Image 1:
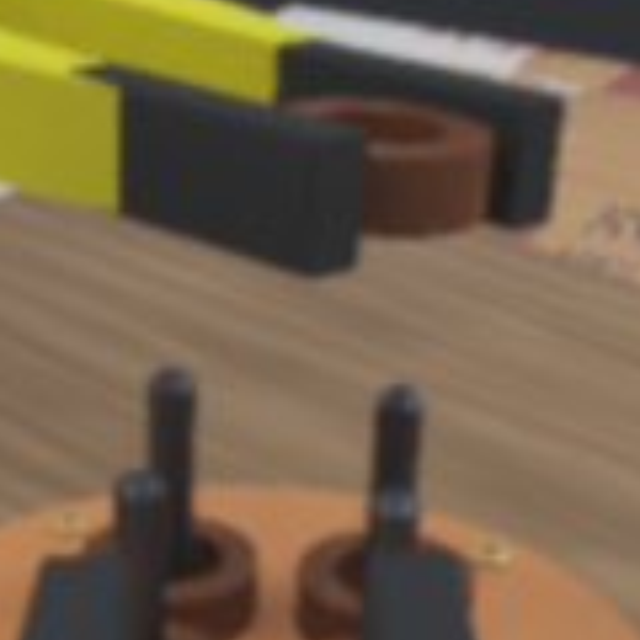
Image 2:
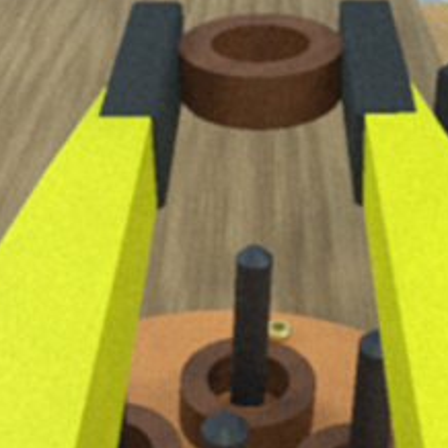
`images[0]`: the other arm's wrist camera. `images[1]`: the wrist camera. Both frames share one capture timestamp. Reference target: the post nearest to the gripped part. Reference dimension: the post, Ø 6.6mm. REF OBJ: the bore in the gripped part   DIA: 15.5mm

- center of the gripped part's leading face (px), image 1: [371, 206]
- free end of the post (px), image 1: [395, 493]
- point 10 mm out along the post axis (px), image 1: [401, 417]
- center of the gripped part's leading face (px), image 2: [261, 94]
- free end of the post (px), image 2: [254, 250]
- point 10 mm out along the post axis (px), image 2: [257, 200]
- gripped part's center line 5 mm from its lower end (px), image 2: [261, 65]
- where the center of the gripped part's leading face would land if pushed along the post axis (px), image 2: [252, 273]
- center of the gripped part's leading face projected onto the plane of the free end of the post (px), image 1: [353, 472]

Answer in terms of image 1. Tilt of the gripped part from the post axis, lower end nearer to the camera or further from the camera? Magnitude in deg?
nearer, 3°

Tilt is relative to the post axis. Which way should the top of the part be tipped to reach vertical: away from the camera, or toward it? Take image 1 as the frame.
toward

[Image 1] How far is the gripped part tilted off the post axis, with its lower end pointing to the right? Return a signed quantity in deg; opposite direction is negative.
-1

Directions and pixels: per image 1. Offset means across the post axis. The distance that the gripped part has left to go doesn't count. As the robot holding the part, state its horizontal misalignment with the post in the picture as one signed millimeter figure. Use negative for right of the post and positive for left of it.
+5.2 mm

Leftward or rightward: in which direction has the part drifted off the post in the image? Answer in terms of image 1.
Leftward

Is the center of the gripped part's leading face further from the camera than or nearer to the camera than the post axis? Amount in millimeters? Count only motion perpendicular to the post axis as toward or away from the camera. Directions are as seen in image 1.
further, 4.9 mm

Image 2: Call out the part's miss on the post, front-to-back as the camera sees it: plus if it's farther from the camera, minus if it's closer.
-7.1 mm

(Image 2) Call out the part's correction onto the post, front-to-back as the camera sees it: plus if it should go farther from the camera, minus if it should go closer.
+7.1 mm
